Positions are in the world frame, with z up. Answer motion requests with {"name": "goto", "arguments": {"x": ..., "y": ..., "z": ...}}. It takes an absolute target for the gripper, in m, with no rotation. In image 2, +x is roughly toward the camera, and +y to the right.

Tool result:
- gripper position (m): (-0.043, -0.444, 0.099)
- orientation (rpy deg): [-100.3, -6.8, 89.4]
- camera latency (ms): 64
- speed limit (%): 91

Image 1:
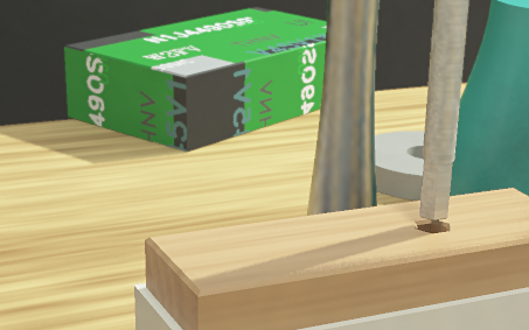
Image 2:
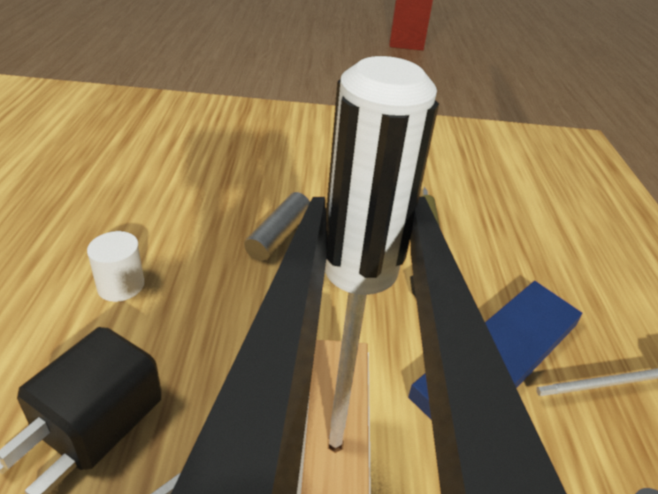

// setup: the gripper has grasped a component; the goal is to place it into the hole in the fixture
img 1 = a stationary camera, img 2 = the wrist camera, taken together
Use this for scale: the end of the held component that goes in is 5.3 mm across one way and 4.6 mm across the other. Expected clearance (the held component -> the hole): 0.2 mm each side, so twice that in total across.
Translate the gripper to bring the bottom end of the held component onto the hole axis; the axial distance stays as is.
{"name": "goto", "arguments": {"x": -0.043, "y": -0.444, "z": 0.099}}
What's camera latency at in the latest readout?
64 ms
